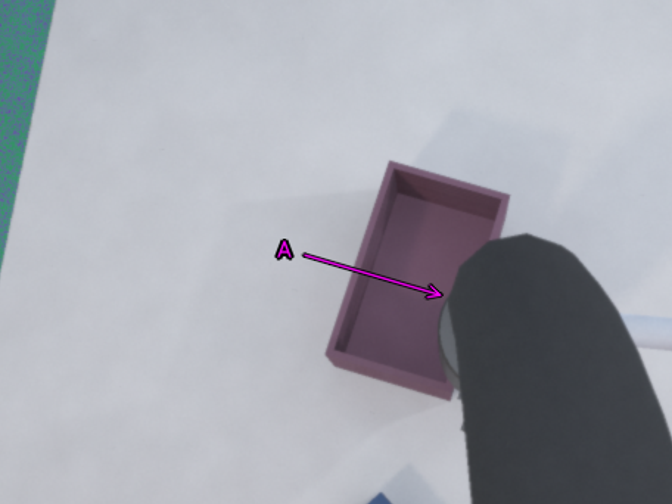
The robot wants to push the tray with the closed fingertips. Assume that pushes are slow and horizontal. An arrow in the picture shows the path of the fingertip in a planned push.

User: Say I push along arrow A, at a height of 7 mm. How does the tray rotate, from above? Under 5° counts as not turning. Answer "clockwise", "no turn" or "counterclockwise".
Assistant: no turn
